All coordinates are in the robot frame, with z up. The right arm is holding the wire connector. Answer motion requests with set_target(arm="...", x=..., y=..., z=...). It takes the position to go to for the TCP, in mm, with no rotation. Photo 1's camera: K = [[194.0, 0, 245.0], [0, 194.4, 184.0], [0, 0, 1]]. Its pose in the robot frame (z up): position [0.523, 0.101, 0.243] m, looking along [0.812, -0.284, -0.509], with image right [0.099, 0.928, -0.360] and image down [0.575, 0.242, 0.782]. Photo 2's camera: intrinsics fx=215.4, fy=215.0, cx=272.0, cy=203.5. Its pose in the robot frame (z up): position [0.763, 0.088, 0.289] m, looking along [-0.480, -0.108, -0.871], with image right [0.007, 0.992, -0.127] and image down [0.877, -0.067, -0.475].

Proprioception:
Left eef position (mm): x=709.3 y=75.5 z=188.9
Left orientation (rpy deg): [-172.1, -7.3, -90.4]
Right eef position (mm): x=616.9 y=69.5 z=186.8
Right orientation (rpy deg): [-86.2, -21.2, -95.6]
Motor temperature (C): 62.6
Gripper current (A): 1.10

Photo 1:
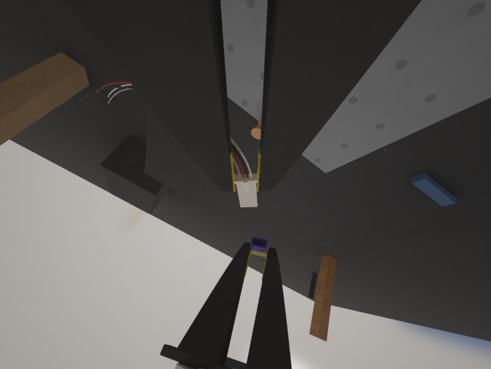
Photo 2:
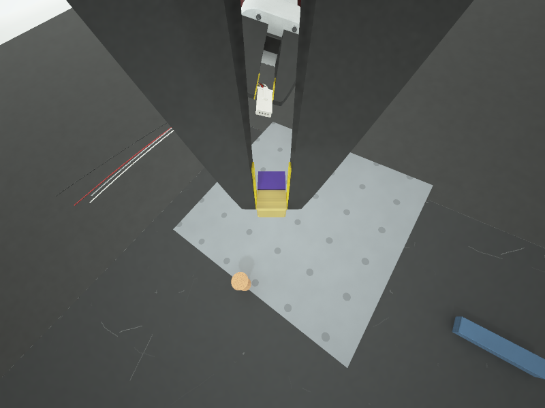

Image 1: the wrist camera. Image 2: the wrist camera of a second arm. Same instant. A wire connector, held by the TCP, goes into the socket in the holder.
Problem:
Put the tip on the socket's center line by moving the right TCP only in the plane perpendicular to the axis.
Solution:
set_target(arm="right", x=616.9, y=75.3, z=187.6)
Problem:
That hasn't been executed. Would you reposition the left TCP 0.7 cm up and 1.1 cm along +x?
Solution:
set_target(arm="left", x=720.3, y=75.5, z=195.9)
